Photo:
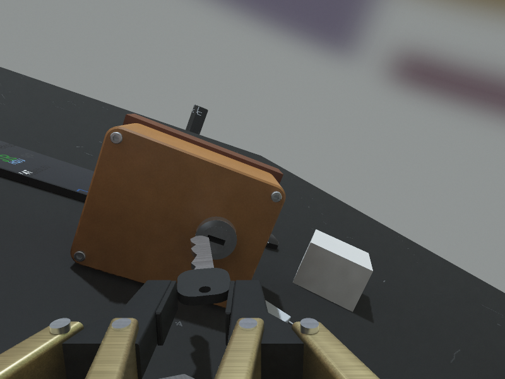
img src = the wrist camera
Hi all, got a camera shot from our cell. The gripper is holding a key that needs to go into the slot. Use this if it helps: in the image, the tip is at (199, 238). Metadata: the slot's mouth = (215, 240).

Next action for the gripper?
Swing the key's tail end 6° to the left, pivoting on its tip. Turn it 22° clockwise, as seen from its tail end. Shift the key 8 mm to the right and 4 mm away from the viewer. Then guide it straight in.

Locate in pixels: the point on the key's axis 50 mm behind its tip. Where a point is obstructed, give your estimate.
(205, 298)

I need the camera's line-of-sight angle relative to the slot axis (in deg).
21°

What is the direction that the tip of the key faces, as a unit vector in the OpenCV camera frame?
[-0.19, -0.27, 0.94]

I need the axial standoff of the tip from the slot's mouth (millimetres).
9 mm

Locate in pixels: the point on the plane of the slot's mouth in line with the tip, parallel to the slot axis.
(200, 231)
